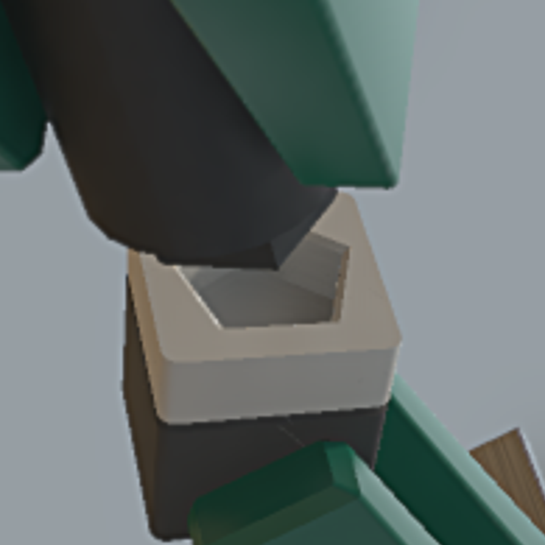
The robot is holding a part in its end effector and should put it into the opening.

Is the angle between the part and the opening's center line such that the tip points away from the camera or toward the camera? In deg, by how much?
2° away
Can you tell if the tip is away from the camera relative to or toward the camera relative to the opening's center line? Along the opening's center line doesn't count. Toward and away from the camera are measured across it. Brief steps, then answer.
Tip at (240, 215), opening at (265, 270)
Gap along the axis ≈ 13.4 mm
Pushed straight in, it lands at (226, 342)
Its miss has a component of 76.6 px toward the camera
Scale that way ≈ 8.63 px/mm
Offset = 76.6 / 8.63 = 8.9 mm
Answer: Toward
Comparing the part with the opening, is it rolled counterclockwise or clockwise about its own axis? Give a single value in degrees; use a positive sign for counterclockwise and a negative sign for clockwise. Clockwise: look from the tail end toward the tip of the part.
-24
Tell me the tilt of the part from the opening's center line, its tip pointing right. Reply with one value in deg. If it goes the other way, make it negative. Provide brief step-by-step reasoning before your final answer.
Tip at (240, 215)
10 mm back along its center line: (207, 106)
If it were straight, that would be at (251, 105)
The difference has a component of 43.9 px left
At about 15.67 px/mm, that's 43.9 / 15.67 = 2.8 mm
Its tail end leans asin(2.8 / 10) = 16° that way, so its tip points right
Answer: 16
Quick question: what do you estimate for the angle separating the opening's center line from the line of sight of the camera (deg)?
47
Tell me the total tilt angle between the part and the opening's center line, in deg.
16
